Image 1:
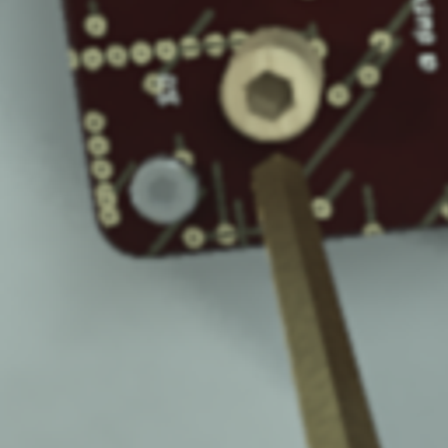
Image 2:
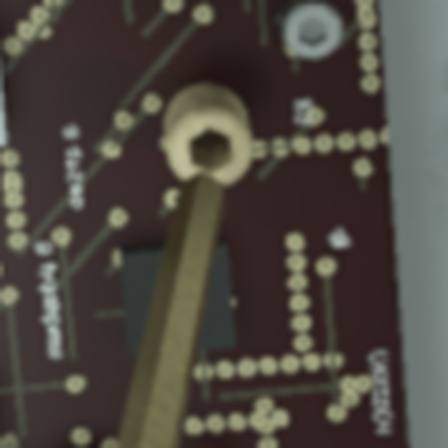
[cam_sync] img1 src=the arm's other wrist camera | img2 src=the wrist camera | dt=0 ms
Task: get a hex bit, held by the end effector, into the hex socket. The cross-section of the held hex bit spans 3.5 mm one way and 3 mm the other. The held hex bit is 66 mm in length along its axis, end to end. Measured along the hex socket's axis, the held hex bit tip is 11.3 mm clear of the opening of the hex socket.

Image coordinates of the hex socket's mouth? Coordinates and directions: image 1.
x=269, y=96

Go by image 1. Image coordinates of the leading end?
x=278, y=179

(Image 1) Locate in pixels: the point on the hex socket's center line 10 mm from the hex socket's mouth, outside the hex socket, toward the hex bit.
x=254, y=144

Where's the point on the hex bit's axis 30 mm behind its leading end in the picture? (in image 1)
x=328, y=387

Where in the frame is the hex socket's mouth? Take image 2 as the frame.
x=210, y=150

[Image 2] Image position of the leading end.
x=202, y=192

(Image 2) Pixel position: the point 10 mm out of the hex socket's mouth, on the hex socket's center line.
x=222, y=208

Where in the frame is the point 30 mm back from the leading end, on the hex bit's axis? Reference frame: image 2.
x=153, y=420

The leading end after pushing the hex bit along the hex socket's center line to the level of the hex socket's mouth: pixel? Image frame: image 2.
x=191, y=127

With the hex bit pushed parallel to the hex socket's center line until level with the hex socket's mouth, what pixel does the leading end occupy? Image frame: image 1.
x=293, y=121

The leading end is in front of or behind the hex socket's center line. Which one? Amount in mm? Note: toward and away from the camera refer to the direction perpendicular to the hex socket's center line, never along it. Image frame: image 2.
In front, 2 mm

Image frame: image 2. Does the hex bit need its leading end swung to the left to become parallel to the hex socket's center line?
Yes

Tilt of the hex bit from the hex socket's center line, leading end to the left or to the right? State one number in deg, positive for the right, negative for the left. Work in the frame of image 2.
9.5
